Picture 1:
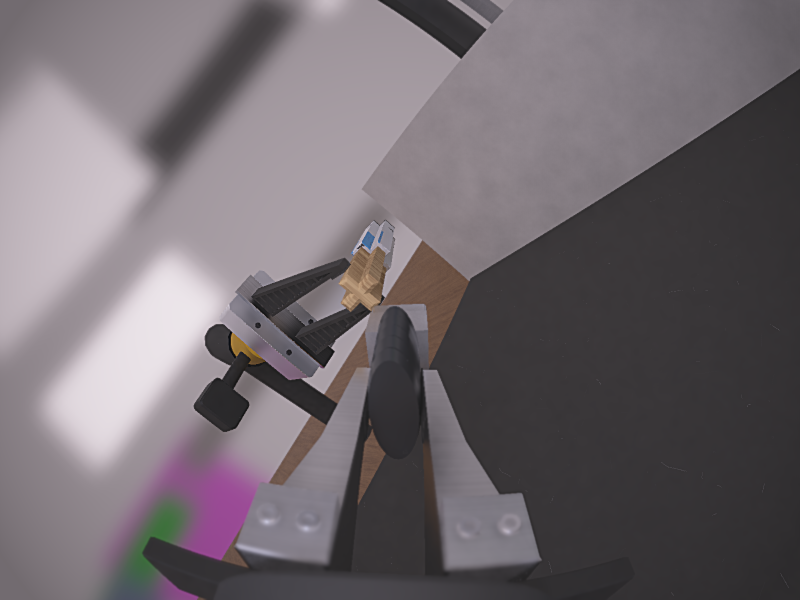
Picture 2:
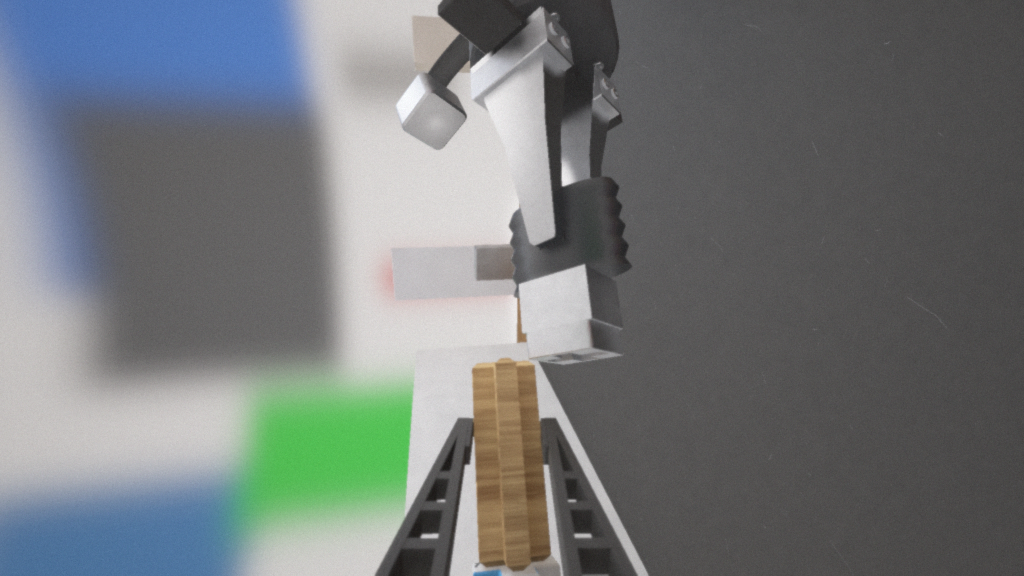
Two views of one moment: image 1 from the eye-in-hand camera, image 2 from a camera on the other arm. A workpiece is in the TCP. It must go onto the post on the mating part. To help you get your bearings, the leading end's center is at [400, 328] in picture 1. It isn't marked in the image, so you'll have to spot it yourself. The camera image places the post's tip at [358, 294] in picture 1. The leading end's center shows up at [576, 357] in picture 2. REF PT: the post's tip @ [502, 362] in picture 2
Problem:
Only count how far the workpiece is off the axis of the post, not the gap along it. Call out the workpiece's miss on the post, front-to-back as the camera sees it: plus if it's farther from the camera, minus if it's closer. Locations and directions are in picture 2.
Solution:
+6 mm
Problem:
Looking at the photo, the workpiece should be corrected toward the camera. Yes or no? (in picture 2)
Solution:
Yes
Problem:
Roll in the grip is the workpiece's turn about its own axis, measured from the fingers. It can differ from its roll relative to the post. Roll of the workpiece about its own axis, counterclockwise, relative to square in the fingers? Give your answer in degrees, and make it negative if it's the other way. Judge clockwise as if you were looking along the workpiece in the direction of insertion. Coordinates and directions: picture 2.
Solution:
5
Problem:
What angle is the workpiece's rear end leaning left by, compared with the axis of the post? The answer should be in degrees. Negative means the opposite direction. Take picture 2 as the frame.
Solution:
0
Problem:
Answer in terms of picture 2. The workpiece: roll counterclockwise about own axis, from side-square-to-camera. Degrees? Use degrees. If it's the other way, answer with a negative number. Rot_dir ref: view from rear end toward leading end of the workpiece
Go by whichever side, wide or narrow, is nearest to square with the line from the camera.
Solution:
-28
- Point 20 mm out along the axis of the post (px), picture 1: [353, 311]
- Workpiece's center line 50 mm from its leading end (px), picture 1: [396, 391]
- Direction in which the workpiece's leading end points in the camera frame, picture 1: [0.05, -0.39, 0.92]
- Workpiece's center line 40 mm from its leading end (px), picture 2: [565, 254]
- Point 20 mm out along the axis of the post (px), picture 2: [499, 307]
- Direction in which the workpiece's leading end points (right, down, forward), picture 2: [0.06, 0.95, -0.31]
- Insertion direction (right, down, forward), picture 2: [0.07, 0.94, -0.34]
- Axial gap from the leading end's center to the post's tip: 1 mm
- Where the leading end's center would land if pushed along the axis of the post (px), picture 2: [576, 359]
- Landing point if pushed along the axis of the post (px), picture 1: [400, 327]
